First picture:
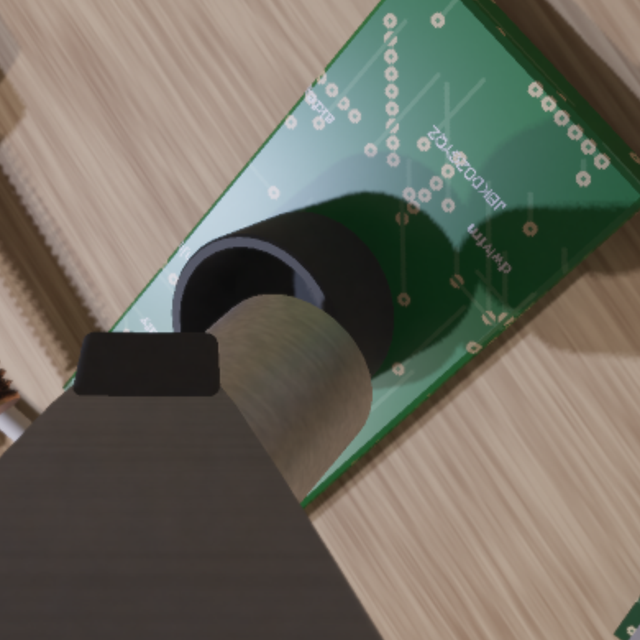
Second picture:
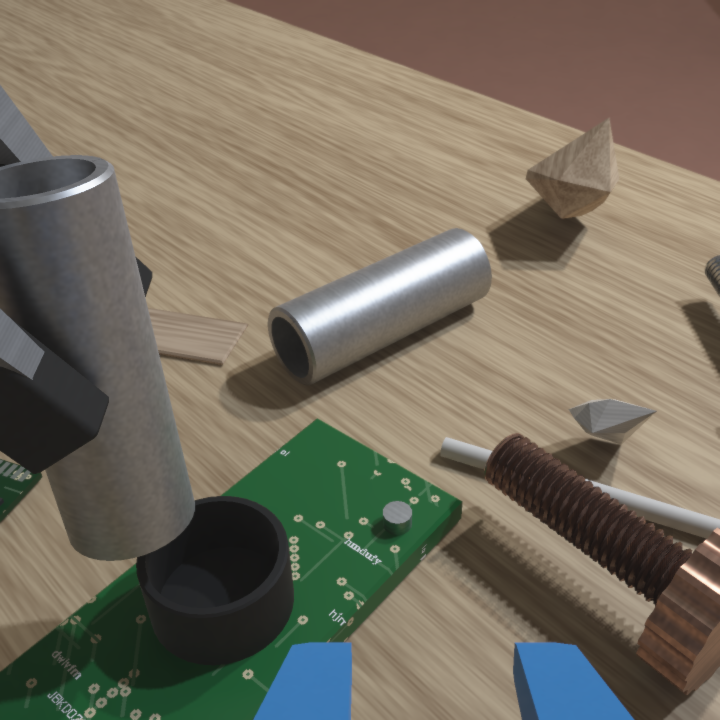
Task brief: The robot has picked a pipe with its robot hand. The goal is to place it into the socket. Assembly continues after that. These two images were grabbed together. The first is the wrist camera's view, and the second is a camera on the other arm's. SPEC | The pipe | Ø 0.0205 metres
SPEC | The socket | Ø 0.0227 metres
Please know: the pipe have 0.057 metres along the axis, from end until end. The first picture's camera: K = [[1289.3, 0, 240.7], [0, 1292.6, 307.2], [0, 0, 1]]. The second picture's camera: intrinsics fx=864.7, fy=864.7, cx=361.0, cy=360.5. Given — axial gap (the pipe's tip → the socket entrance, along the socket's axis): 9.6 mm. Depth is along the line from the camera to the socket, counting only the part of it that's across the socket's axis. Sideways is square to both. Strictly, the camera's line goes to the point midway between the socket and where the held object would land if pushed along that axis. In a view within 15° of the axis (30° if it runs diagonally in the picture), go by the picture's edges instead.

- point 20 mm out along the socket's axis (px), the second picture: (195, 469)
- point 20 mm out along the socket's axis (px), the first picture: (155, 382)

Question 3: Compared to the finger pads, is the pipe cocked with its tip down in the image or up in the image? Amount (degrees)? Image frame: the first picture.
up, 9.5 degrees
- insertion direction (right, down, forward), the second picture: [0.02, 0.77, 0.63]
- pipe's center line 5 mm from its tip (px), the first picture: (270, 395)
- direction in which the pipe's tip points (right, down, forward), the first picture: [0.49, -0.43, 0.76]
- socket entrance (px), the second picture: (212, 551)
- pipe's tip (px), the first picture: (291, 374)

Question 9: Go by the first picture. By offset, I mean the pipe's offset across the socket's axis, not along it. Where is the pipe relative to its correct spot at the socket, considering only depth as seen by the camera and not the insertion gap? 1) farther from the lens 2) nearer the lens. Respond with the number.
2

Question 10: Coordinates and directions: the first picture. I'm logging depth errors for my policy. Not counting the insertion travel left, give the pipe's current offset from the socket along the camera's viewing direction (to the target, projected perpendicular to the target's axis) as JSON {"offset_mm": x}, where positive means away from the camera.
{"offset_mm": -9.8}
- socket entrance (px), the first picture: (251, 334)

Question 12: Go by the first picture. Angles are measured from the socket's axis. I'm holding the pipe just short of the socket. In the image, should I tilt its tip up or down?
Down

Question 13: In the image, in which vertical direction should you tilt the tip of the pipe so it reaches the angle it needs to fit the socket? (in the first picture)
Down
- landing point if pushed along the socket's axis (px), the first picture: (332, 350)
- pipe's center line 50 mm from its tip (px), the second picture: (48, 229)
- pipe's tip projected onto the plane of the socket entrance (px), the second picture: (143, 554)
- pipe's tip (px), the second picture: (132, 517)
